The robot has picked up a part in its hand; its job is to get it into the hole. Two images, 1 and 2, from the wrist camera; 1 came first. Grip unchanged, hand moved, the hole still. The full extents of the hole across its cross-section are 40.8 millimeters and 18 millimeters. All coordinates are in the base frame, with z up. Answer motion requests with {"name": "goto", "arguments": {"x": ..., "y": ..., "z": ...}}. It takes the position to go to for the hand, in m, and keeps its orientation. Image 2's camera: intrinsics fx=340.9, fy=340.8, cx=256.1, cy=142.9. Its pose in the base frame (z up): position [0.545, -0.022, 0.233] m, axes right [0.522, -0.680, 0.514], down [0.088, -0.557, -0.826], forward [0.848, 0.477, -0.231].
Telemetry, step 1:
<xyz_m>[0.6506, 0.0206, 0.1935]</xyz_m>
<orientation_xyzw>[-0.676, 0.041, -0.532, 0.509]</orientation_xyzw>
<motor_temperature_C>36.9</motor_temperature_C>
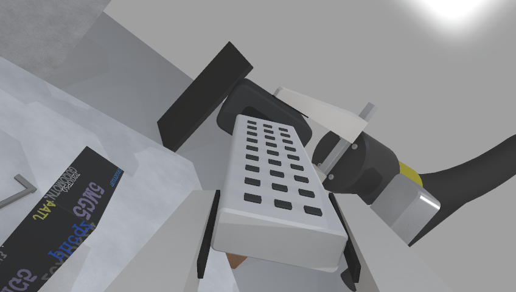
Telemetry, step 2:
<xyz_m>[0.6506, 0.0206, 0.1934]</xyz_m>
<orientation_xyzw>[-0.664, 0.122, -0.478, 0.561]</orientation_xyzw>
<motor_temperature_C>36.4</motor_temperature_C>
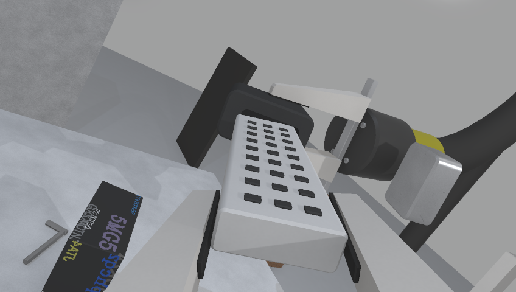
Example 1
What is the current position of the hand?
[0.6506, 0.0206, 0.1934]

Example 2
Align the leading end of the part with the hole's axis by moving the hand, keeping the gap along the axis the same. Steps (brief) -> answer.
Now at [0.6506, 0.0206, 0.1934]
Move by [0.0030, -0.0038, -0.0021]
x: 0.6506 + 0.0030 = 0.6536
y: 0.0206 - 0.0038 = 0.0168
z: 0.1934 - 0.0021 = 0.1913
Final answer: {"name": "goto", "arguments": {"x": 0.6536, "y": 0.0168, "z": 0.1913}}

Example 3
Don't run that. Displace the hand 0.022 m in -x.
{"name": "goto", "arguments": {"x": 0.6286, "y": 0.0206, "z": 0.1934}}

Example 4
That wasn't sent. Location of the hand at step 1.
[0.6506, 0.0206, 0.1935]
